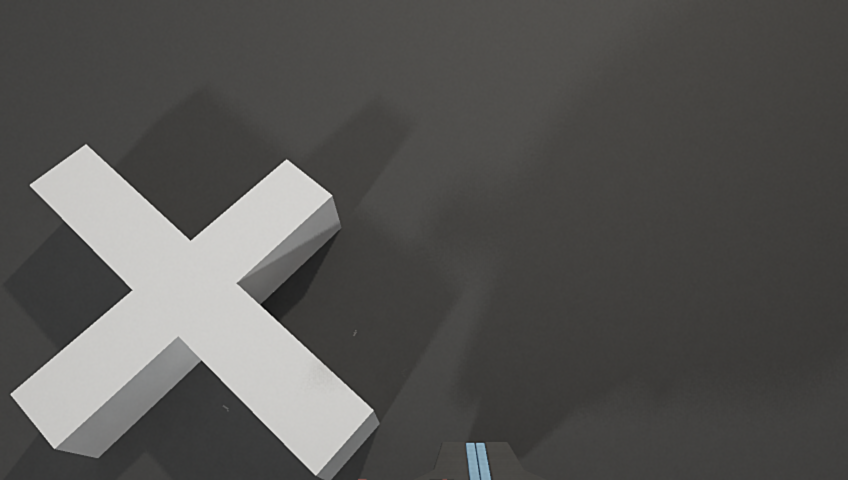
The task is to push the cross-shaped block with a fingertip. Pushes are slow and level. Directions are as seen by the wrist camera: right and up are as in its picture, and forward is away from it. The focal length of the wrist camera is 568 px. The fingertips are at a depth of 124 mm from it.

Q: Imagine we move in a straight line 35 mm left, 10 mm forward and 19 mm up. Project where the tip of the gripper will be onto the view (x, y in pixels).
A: (321, 370)

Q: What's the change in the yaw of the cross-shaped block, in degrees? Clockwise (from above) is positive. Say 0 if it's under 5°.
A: 0

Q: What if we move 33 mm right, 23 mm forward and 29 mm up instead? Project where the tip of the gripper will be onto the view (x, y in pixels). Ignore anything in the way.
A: (596, 320)
